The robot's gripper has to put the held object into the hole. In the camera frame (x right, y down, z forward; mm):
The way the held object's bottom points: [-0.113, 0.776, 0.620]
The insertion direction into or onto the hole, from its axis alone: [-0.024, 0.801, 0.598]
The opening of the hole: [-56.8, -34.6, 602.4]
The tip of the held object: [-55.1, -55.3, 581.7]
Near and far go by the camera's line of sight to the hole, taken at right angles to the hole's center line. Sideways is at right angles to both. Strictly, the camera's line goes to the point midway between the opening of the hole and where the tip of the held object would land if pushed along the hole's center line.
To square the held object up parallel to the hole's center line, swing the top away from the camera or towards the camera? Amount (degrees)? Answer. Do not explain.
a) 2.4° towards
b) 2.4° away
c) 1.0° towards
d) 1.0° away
b
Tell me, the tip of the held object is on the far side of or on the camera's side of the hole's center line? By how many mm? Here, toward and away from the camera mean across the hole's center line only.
4.3 mm to the camera's side
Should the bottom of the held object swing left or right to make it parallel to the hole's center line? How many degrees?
4.9° right
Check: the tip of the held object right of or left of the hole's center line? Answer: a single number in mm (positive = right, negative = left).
0.6
